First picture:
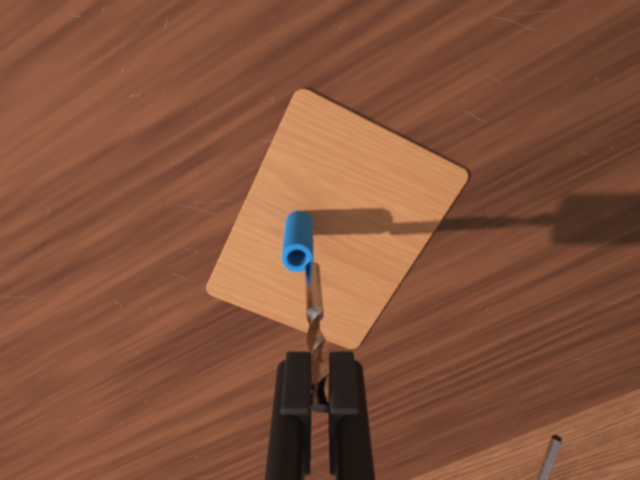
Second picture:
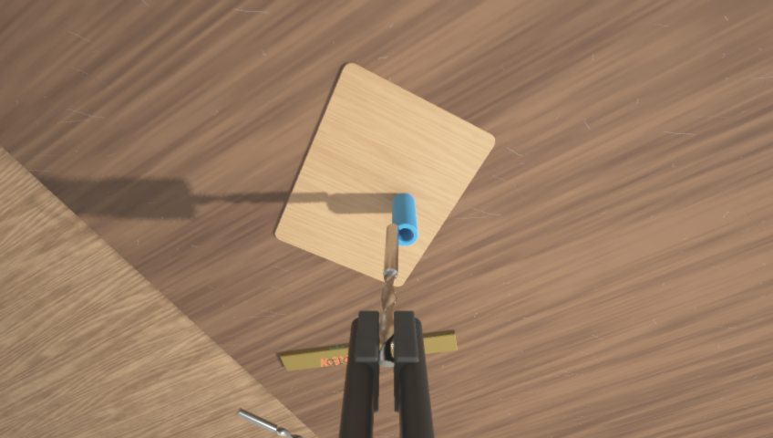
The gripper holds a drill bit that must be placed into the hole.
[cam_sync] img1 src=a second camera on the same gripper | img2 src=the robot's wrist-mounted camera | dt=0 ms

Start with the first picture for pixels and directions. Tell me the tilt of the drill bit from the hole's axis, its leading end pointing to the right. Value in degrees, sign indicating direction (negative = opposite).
-1
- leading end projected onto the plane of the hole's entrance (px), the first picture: (312, 267)
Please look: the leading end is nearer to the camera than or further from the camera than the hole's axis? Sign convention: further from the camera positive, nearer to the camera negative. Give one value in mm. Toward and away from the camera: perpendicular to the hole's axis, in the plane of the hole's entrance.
4.2
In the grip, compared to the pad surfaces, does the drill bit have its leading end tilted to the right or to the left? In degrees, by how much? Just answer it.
left, 2 degrees
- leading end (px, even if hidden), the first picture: (312, 267)
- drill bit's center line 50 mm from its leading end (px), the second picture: (389, 292)
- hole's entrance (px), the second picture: (404, 235)
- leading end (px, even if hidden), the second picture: (392, 228)
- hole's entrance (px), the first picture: (297, 258)
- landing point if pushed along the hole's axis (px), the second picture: (392, 228)
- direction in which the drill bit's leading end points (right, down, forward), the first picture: [-0.04, -0.41, 0.91]
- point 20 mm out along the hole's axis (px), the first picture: (296, 282)
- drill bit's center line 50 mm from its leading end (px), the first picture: (316, 333)
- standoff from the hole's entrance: 0.3 mm
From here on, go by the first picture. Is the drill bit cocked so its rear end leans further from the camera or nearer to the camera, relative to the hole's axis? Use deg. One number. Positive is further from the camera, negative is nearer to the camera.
-2
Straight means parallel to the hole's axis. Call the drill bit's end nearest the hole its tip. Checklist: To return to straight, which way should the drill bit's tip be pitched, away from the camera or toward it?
The tip should be pitched 2° toward the camera.
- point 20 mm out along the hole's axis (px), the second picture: (405, 256)
